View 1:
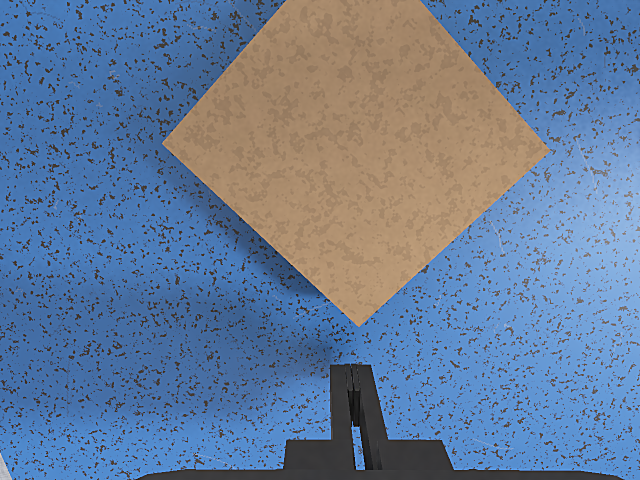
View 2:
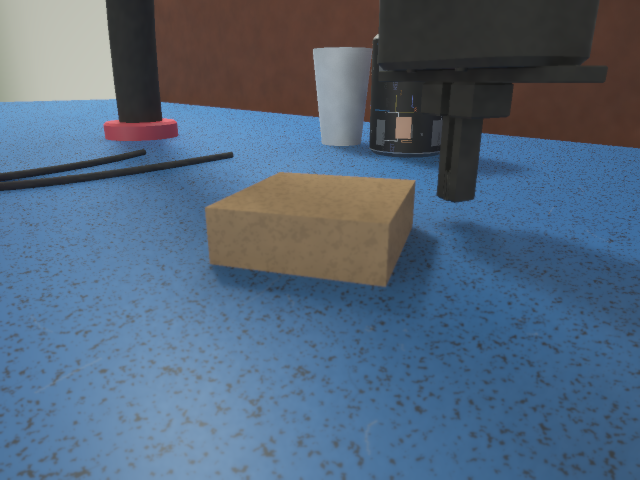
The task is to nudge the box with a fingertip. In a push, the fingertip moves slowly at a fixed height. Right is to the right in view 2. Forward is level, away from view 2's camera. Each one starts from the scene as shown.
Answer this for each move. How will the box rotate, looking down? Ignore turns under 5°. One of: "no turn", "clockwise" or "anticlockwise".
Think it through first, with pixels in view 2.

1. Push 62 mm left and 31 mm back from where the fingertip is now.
Center of mass: [322, 218]
Path: [455, 199] to [338, 216]
Looking along the push, its line passes 1 mm right of the center of mass.
That leaves almost no lever to turn it.
Answer: no turn

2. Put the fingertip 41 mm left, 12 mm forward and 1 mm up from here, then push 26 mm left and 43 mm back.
Center of mass: [322, 218]
Path: [374, 193] to [327, 215]
The line of the push goes through the center of mass.
That leaves almost no lever to turn it.
Answer: no turn

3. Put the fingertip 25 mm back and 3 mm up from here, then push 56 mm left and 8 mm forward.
Center of mass: [322, 218]
Path: [470, 205] to [349, 201]
Looking along the push, its line passes 20 mm right of the center of mass.
Pushing on the right turns it counterclockwise.
Answer: anticlockwise

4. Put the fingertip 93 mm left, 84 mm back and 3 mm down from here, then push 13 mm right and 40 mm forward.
Center of mass: [322, 218]
Path: [254, 268] to [296, 232]
Looking along the push, its line passes 8 mm left of the center of mass.
Pushing on the left turns it clockwise.
Answer: clockwise

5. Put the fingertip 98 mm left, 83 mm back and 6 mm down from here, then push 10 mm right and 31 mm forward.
Center of mass: [322, 218]
Path: [240, 275] to [277, 245]
Looking along the push, its line passes 13 mm left of the center of mass.
Pushing on the left turns it clockwise.
Answer: clockwise
